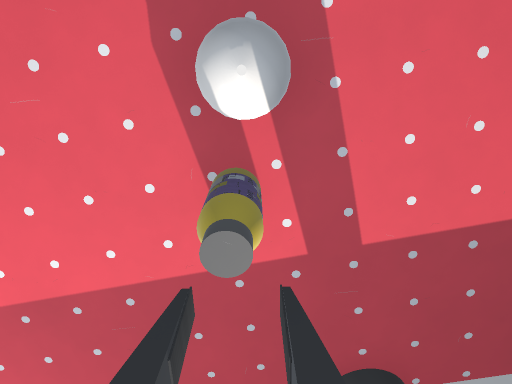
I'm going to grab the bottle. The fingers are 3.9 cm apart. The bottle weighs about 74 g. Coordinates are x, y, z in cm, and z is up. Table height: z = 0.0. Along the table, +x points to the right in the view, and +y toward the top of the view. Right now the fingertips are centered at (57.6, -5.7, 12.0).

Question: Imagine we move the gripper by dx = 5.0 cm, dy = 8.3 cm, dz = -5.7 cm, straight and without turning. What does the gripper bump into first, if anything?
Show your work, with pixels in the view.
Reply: Path of the gripper's tip: (236, 300) to (331, 100)
Height above the table: 12.0 cm to 6.3 cm
Nothing is in the way.
Answer: Nothing

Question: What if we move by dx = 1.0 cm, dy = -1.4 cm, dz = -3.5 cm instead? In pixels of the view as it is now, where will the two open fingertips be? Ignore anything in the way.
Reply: (223, 279) and (291, 278)

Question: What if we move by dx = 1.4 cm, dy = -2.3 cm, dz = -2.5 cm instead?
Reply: (230, 304) and (300, 303)
